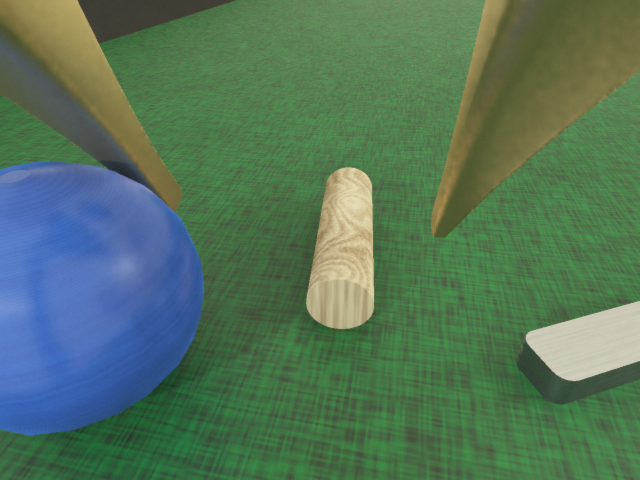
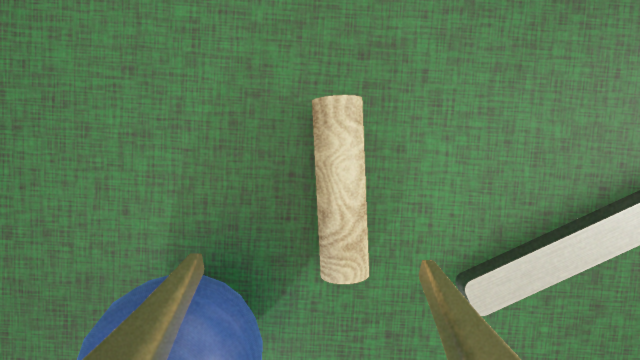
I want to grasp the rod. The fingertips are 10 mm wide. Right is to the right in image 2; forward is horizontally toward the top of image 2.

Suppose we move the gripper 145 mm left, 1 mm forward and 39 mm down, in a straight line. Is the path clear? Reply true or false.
false

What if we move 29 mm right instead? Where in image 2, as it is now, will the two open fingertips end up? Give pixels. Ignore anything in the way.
(280, 261) and (495, 267)

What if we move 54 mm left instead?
(58, 262) and (278, 268)

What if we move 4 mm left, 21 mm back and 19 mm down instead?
(208, 294) and (396, 299)

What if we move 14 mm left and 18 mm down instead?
(184, 248) and (375, 254)
